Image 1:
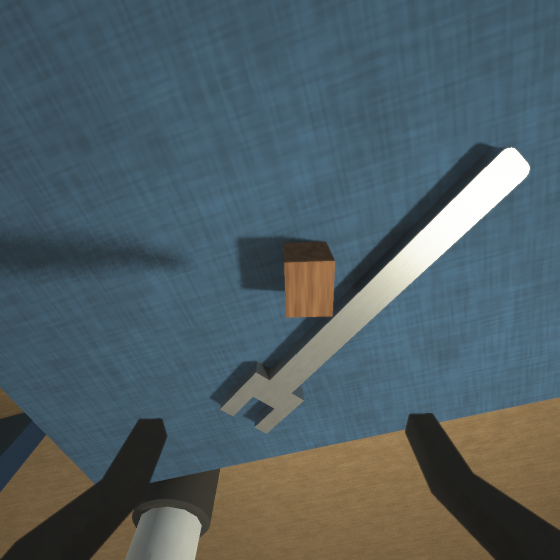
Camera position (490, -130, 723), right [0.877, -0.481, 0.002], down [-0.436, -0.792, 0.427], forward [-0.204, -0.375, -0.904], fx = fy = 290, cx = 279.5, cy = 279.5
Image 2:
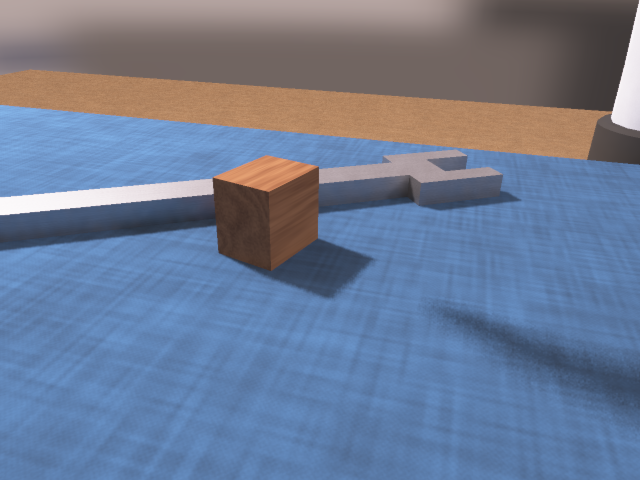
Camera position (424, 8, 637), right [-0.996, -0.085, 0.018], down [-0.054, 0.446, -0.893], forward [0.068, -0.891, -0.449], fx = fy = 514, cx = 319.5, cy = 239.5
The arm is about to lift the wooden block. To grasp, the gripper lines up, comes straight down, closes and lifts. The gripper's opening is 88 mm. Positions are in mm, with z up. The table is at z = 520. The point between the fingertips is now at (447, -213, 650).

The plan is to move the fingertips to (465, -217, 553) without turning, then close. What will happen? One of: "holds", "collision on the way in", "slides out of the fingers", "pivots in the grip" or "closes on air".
holds

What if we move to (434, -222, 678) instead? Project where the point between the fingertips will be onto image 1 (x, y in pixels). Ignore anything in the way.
(263, 538)

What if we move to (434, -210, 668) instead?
(245, 482)

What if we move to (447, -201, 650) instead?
(268, 404)

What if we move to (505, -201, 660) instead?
(449, 362)

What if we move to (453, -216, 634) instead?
(298, 391)

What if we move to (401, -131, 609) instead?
(93, 258)

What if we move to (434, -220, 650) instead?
(262, 449)

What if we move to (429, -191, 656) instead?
(204, 419)
